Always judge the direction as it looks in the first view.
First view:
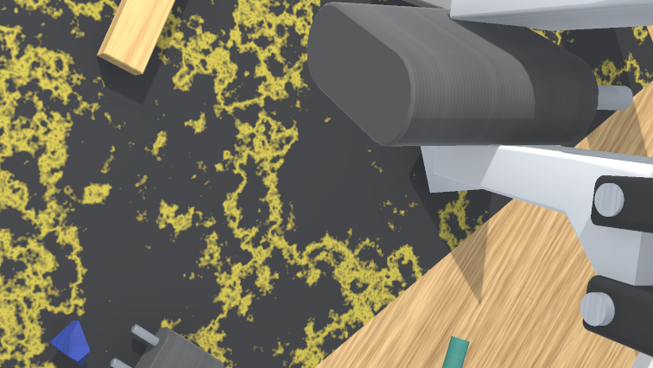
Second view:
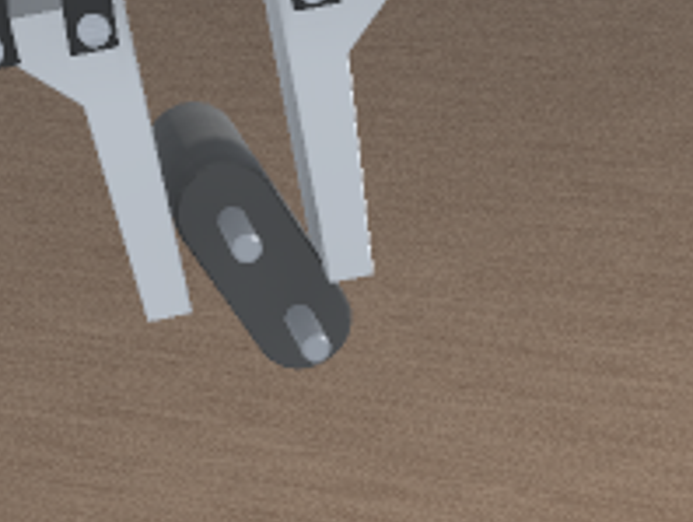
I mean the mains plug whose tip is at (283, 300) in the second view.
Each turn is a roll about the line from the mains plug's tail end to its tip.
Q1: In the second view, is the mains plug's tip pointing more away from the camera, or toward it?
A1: Toward
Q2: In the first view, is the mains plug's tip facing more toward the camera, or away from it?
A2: Away
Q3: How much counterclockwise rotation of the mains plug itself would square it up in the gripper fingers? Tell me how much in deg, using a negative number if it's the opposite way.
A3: +22
